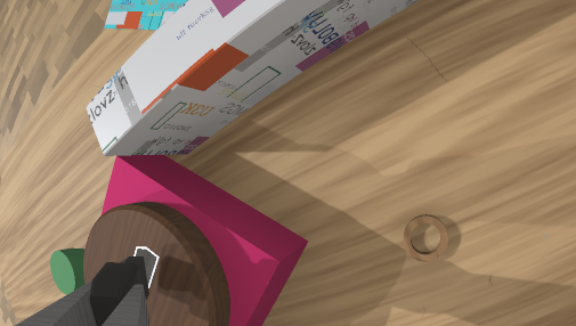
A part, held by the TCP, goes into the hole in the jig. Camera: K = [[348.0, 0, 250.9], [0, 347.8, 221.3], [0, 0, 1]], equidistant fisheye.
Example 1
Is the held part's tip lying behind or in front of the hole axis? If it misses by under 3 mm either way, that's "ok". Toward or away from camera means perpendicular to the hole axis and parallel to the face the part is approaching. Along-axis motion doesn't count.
ok
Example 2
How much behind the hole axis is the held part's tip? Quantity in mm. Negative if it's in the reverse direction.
-1.4
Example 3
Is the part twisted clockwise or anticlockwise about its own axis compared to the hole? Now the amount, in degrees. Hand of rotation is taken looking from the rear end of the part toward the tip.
anticlockwise, 23.2 deg
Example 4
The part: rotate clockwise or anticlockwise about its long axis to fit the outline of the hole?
clockwise
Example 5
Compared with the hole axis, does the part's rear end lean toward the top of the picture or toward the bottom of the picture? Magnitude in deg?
down, 20.2 deg
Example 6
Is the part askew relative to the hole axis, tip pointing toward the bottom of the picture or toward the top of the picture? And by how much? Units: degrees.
up, 20.2 deg
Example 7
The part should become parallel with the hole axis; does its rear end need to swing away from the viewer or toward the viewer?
away
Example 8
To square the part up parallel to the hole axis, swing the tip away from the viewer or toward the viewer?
toward
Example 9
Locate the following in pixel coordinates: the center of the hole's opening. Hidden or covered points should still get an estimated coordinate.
(142, 267)
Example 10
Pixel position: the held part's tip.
(134, 275)
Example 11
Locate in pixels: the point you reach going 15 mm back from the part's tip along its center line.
(122, 295)
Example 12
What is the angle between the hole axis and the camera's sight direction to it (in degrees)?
47.8 deg
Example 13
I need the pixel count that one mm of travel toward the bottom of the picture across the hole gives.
2.4
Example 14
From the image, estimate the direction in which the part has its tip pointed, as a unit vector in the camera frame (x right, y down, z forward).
[0.01, -0.36, 0.93]
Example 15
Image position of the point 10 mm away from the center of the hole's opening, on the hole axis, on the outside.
(125, 274)
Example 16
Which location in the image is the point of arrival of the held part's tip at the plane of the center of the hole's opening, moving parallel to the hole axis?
(146, 270)
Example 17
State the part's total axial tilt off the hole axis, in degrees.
28.0 deg
